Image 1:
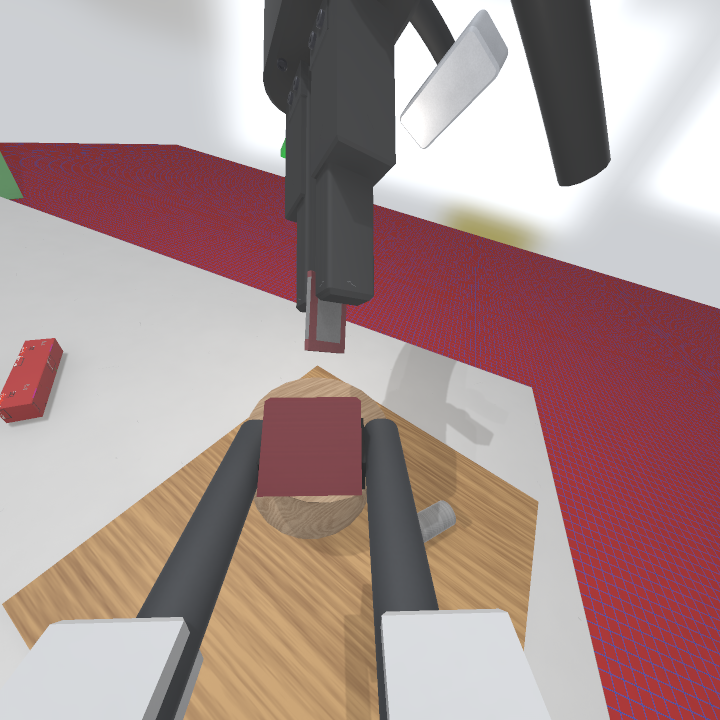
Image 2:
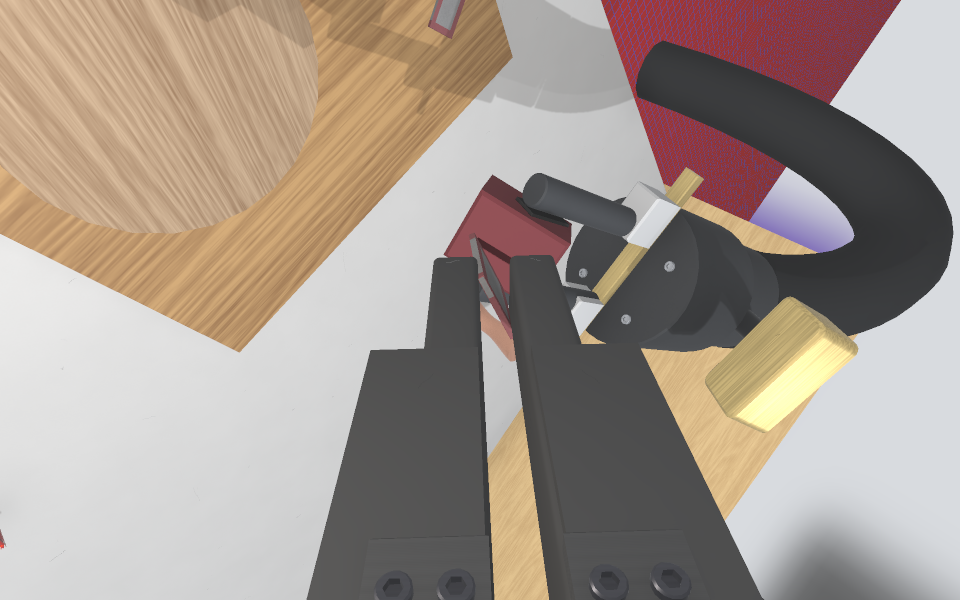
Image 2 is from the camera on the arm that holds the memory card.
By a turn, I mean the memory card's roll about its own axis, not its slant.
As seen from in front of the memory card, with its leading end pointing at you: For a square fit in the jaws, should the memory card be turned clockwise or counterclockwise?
Counterclockwise
